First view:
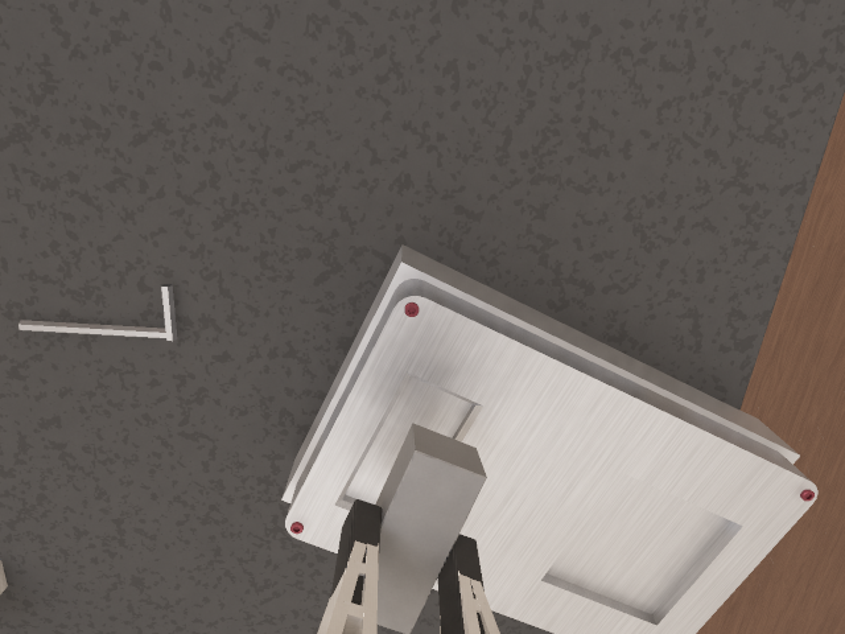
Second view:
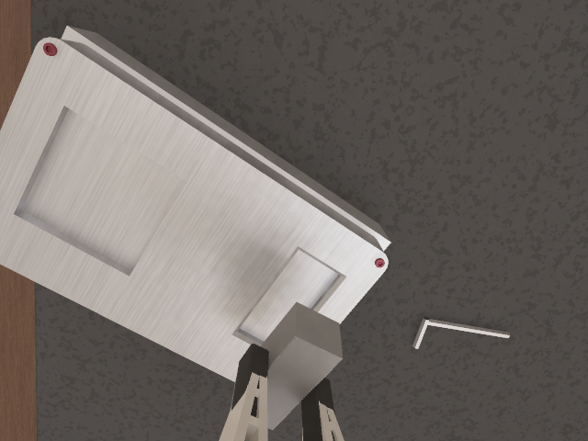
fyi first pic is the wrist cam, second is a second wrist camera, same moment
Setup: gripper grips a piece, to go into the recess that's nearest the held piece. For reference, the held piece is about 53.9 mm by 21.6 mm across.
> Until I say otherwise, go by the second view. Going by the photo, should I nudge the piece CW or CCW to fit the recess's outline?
Nudge it 3° CW.
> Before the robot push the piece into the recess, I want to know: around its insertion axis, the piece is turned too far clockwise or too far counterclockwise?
Too far counterclockwise
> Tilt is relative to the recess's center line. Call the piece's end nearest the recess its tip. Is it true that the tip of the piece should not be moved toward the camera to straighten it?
Yes
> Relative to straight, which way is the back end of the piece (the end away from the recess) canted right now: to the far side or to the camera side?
Far side
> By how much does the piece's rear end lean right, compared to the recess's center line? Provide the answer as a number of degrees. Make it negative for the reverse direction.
-3
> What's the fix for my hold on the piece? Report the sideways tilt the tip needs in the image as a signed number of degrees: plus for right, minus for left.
-3°
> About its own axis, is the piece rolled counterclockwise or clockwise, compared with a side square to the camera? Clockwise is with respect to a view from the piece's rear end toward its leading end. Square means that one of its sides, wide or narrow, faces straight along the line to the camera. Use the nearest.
Clockwise
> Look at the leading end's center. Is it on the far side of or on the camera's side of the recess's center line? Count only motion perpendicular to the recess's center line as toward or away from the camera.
Far side
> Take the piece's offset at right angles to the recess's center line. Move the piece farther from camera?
No
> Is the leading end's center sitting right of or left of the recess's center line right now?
Left
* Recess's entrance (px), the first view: [406, 457]
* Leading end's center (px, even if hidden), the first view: [409, 508]
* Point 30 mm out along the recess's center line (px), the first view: [406, 511]
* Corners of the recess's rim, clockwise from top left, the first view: [409, 378], [476, 408], [403, 527], [341, 503]
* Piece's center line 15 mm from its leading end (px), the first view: [411, 536]
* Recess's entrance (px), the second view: [287, 306]
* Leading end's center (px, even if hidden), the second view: [285, 349]
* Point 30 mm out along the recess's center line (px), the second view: [288, 342]
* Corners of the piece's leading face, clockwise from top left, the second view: [296, 302], [337, 322], [275, 390], [237, 374]
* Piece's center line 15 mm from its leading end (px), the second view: [283, 377]
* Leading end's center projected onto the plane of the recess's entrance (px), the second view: [285, 310]
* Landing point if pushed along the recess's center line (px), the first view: [409, 451]
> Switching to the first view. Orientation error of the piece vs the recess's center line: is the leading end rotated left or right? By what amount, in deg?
2 degrees left
